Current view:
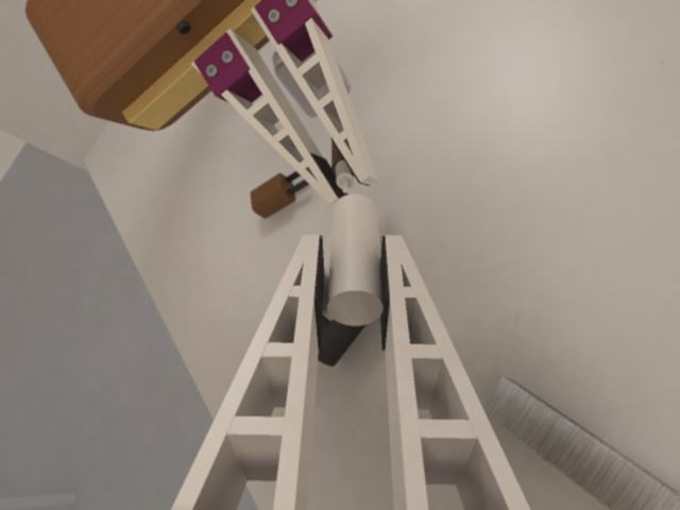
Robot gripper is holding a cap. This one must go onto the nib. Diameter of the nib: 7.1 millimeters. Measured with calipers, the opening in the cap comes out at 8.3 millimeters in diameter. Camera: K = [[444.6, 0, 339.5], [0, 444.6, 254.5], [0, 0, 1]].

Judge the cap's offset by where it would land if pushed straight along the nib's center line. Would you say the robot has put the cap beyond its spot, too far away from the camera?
No
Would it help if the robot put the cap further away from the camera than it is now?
Yes
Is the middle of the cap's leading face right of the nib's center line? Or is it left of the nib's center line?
right
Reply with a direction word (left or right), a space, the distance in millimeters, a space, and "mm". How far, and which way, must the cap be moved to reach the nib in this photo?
left 2.1 mm
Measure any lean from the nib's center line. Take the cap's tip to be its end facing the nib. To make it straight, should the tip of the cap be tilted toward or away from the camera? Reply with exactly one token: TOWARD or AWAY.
AWAY
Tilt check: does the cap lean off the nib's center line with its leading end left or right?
right
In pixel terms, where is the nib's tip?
[345, 190]
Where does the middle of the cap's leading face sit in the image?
[355, 211]
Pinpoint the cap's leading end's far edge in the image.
[356, 228]
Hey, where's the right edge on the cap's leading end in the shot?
[377, 210]
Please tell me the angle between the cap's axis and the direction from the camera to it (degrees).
38.3
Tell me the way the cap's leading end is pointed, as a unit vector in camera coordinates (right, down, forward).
[0.02, -0.69, 0.72]
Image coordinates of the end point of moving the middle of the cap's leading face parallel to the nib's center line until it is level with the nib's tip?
[350, 171]
